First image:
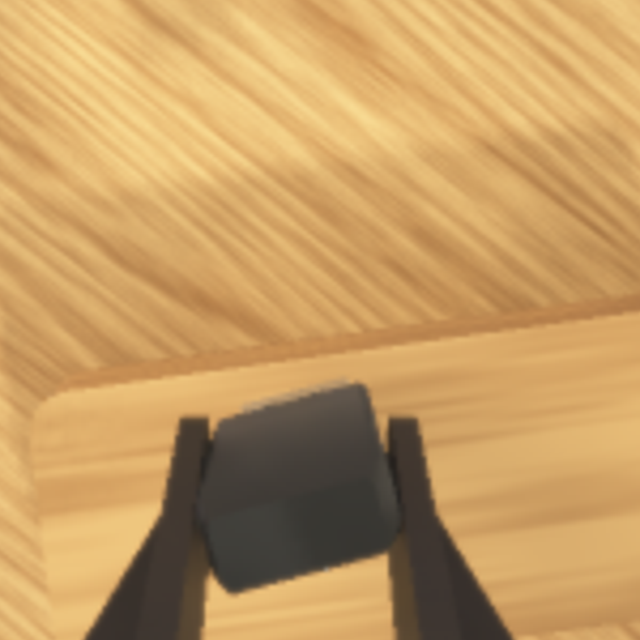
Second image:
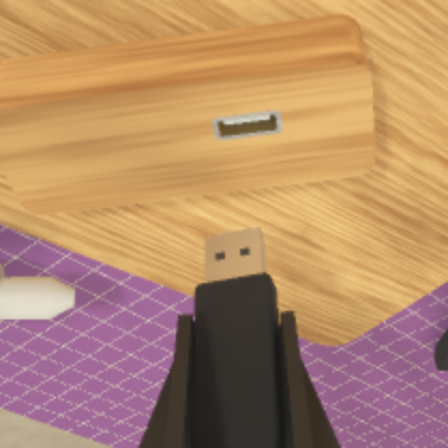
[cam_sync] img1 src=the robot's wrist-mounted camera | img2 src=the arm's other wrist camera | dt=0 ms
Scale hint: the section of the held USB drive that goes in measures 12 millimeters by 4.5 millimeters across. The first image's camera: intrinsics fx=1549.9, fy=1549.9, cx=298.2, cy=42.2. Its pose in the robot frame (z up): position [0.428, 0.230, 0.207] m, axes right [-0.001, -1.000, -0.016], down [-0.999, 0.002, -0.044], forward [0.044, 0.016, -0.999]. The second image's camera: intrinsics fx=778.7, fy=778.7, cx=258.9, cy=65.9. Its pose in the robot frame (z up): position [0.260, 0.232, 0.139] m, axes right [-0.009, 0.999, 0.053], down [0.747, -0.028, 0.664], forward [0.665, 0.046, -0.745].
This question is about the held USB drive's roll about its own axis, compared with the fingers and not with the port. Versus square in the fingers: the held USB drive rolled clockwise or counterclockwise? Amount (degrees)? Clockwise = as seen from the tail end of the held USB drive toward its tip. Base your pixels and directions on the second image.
Counterclockwise, 15 deg
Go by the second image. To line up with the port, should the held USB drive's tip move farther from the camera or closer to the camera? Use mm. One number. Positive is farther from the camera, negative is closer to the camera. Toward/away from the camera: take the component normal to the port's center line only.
-18.3
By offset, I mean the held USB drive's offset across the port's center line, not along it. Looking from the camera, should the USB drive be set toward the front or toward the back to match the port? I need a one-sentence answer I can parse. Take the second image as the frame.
It should be set toward the front.
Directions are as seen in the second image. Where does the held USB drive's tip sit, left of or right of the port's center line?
Left
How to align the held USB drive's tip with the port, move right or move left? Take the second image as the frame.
Right
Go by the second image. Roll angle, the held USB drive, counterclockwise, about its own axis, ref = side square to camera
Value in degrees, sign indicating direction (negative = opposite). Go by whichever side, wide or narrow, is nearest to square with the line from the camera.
+15
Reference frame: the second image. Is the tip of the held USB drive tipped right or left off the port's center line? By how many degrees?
Right, 1 deg
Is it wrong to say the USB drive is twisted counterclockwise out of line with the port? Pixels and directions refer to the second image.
No
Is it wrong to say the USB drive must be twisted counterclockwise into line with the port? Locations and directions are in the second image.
Yes
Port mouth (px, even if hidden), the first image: (272, 547)
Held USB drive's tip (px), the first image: (298, 411)
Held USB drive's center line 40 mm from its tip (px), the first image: (298, 505)
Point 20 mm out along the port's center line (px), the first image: (266, 601)
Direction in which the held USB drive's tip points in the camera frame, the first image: [0.00, 0.05, 1.00]
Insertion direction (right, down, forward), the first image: [0.02, 0.04, 1.00]
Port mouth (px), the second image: (247, 125)
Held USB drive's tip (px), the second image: (235, 237)
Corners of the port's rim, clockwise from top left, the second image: (216, 121), (275, 113), (277, 129), (220, 136)
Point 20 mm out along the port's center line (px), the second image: (252, 201)
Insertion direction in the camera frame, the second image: [-0.05, -0.66, 0.75]
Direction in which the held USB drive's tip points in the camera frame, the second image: [-0.04, -0.67, 0.74]
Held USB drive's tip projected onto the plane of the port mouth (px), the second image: (233, 182)
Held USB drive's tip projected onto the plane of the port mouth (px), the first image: (300, 386)
